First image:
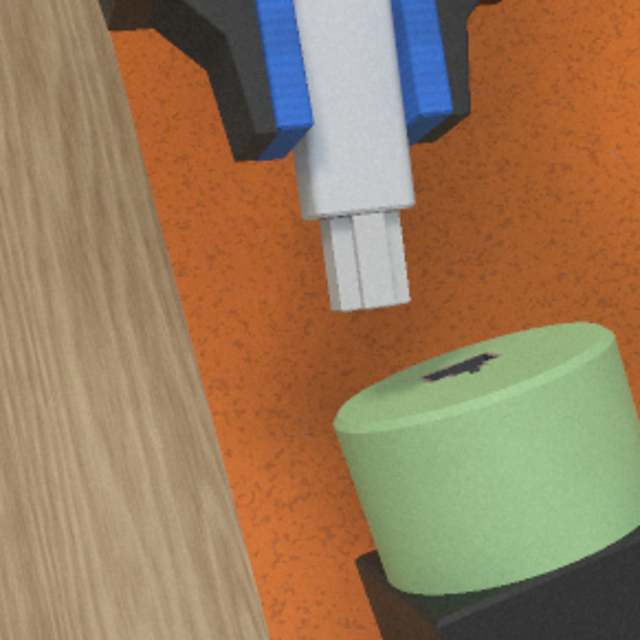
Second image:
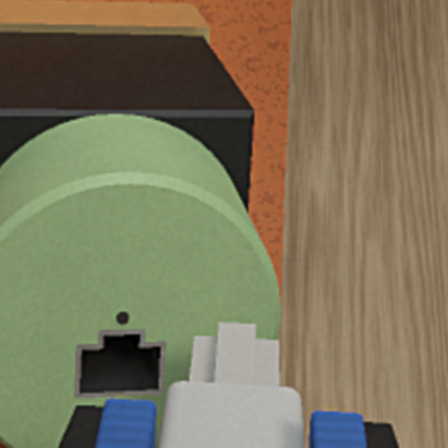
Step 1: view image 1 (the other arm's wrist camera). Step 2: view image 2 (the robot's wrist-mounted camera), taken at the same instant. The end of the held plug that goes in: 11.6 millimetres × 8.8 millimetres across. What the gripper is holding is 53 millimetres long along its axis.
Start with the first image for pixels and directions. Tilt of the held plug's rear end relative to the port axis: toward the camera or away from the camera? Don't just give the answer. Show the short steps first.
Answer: If it were straight, the held plug would be seen about 83° from end-on
It's seen about 87° from end-on
Its rear end leans 87 - 83 = 4° away from the camera, so its tip points toward the camera
Answer: Away
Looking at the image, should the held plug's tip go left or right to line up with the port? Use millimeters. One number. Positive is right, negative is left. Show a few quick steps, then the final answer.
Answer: Tip at [370, 307], port at [459, 367]
Gap along the axis ≈ 16.7 mm
Pushed straight in, it lands at [402, 402]
Its miss has a component of 64.4 px left
Scale that way ≈ 5.82 px/mm
Offset = 64.4 / 5.82 = 11.1 mm
Answer: 11.1
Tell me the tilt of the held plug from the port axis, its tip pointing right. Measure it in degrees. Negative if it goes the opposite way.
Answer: -11
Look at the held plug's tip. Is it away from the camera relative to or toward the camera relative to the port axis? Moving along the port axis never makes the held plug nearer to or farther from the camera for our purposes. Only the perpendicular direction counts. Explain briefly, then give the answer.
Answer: The first image: tip at [370, 307], port at [459, 367]
The second image: tip at [235, 358], port at [120, 369]
Let g be the gap along the axis, d the offset away from the first image's camera, and s the offset to the right in the first image
s ≈ -11.1 mm
In the first image it looks 13.8 mm out along the axis: 0.98 g + 0.18 d = 13.8
In the second image it looks 1.4 mm out along the axis: 0.52 g + 0.78 d - 0.35 s = 1.4
Solving: g = 16.7 mm, d = -14.3 mm
Answer: Toward
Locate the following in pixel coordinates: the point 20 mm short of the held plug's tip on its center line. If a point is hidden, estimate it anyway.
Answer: [354, 182]
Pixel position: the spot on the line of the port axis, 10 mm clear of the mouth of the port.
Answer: [441, 313]
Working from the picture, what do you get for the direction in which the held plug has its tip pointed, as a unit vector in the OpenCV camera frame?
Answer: [0.12, 0.97, 0.20]
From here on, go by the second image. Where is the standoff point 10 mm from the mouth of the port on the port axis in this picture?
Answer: [125, 408]
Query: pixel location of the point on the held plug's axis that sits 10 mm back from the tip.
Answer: [233, 402]
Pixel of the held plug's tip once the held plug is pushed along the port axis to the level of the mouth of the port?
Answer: [215, 300]
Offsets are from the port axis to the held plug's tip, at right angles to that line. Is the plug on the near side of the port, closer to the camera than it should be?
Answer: Yes
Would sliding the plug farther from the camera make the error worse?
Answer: No
